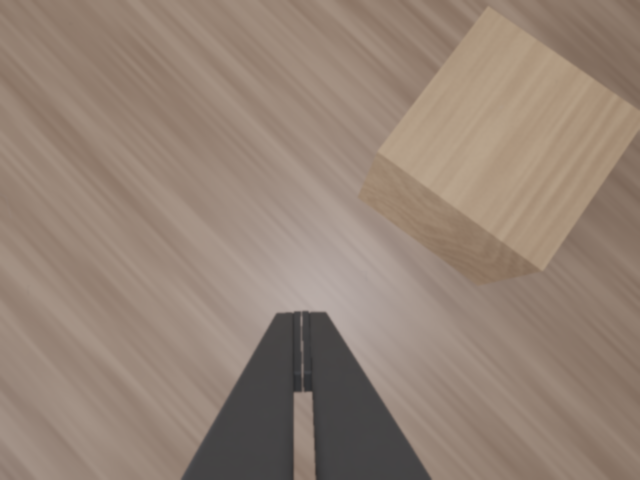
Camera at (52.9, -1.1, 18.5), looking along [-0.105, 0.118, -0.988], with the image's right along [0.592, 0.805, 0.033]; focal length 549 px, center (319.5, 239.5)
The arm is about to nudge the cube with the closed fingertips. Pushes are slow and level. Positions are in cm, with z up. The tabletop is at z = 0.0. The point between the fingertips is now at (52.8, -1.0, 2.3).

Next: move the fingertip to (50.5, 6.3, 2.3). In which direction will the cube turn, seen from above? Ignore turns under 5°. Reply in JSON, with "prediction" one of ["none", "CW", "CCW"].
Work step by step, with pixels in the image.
The push goes from (301, 319) to (447, 120).
In the image, it goes mostly up.
The center of mass is at (482, 162). Projected to the push's height, it's at (479, 165).
The push's line passes left of the center of mass.
Pushing up, left of the center of mass, turns it clockwise.
Answer: {"prediction": "CW"}

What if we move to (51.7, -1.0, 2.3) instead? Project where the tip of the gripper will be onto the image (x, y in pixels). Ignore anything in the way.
(280, 289)

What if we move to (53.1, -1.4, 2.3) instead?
(296, 336)

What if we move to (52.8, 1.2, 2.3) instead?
(359, 276)

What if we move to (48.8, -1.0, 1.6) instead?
(227, 216)

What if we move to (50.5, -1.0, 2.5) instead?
(256, 256)
